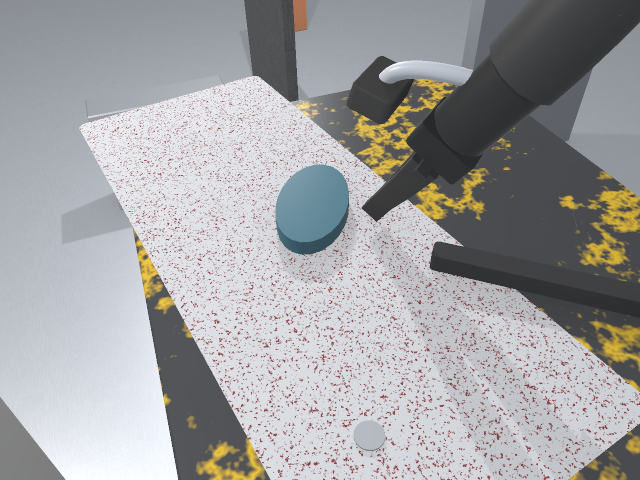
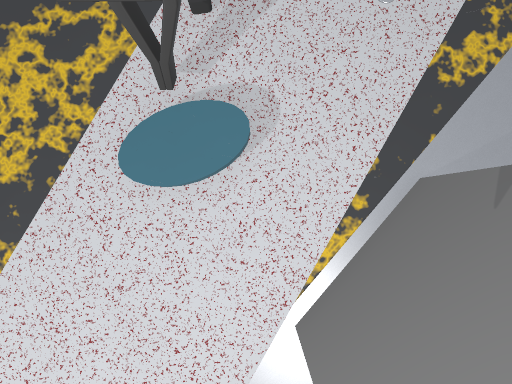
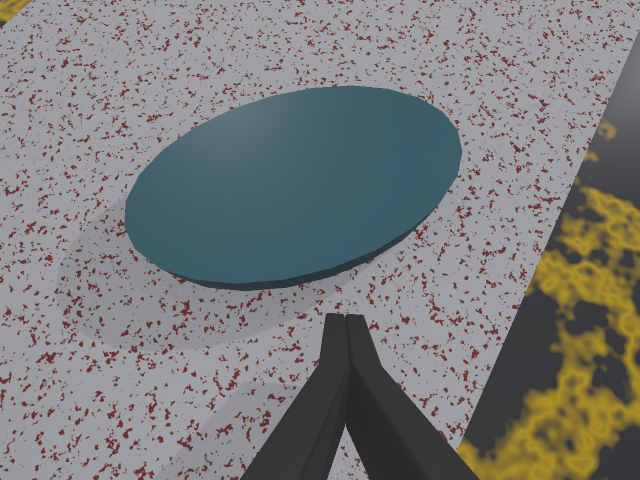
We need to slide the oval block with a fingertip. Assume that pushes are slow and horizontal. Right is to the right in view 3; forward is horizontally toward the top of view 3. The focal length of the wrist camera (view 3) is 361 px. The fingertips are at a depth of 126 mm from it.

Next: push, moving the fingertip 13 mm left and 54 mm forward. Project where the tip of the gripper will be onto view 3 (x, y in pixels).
[308, 199]

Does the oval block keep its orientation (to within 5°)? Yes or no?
Yes

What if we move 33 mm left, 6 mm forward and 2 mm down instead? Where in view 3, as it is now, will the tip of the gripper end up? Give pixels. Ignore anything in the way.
[249, 325]

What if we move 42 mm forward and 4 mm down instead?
[340, 231]

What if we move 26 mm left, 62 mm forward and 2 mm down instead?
[275, 183]

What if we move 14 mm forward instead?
[342, 302]

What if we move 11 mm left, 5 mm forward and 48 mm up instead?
[311, 316]
